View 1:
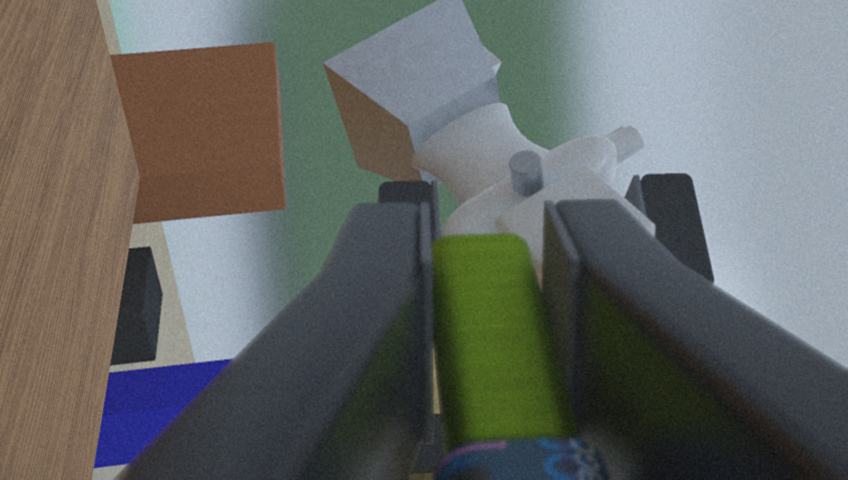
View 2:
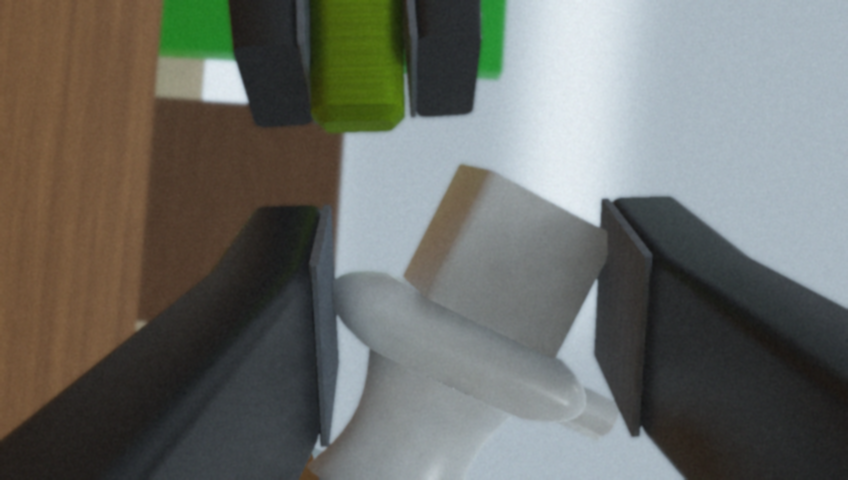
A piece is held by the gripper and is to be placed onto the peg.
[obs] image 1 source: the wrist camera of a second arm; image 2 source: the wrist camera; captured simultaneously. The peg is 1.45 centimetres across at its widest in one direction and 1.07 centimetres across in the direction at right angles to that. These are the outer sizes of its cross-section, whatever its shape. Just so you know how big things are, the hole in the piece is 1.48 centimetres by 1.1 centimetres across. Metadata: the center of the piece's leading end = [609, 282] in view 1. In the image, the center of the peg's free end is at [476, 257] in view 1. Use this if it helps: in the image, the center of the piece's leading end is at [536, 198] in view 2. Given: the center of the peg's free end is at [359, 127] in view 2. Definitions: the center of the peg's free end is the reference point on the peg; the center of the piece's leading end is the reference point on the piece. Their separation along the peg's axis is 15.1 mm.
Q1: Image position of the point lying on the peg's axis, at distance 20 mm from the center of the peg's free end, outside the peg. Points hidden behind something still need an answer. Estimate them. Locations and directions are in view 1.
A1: [463, 186]

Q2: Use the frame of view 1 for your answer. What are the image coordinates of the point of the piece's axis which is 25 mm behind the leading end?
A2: [521, 196]

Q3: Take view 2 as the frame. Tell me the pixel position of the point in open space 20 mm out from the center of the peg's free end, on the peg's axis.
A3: [361, 255]

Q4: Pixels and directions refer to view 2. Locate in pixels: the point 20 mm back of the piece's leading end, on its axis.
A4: [469, 329]

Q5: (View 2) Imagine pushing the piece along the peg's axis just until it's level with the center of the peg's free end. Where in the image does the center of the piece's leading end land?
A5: [531, 90]

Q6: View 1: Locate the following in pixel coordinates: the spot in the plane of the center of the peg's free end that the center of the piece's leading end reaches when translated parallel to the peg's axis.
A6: [630, 340]

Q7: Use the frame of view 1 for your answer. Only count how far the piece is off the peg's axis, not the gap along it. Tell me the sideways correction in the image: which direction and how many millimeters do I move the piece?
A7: Left, 18.5 mm

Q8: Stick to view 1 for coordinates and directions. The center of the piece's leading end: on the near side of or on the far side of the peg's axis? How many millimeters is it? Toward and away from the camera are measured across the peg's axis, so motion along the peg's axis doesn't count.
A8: 23.1 mm to the far side

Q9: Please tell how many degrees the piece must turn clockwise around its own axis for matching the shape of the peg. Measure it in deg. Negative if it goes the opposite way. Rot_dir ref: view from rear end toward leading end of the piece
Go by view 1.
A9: -15.1

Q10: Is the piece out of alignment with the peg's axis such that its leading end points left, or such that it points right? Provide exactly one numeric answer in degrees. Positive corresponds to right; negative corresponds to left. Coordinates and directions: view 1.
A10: 24.0

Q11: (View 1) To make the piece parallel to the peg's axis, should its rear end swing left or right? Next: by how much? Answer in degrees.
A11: 24.0° right

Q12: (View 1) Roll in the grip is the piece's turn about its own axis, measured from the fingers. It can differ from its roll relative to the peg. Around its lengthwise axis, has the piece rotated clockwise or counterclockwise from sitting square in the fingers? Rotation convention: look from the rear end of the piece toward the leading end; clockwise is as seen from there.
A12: Clockwise

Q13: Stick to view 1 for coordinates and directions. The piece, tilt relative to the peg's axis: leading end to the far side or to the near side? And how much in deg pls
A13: 19.1° to the far side

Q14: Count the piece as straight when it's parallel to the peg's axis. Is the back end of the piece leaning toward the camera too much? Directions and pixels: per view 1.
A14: Yes

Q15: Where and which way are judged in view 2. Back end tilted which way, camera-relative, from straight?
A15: Away from the camera.

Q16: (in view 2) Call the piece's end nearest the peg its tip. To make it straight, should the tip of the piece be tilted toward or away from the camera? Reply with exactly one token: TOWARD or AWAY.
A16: AWAY
